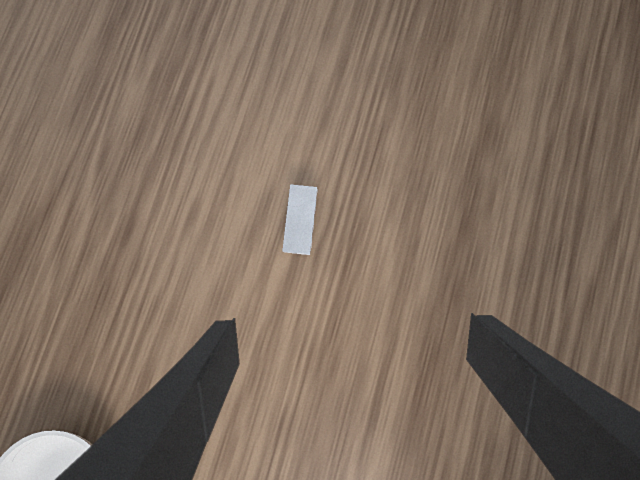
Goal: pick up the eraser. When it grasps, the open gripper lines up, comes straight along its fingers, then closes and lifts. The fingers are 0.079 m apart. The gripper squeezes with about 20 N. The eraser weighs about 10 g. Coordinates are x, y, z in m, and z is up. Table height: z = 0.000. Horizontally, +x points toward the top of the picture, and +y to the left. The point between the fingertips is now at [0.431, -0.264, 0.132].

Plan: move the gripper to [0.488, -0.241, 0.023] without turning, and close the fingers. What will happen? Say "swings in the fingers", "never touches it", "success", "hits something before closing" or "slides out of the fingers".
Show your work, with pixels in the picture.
Open fingertips: [251, 226] and [359, 224]
Their height above the table: 0.023 m
Way in: clear.
Between the pads: nothing. They close 0.009 m short of it.
Answer: never touches it

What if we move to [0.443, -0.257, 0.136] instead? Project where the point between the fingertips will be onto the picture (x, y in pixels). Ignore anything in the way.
[333, 305]

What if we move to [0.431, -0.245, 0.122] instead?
[301, 331]

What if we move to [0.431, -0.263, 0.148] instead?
[357, 351]
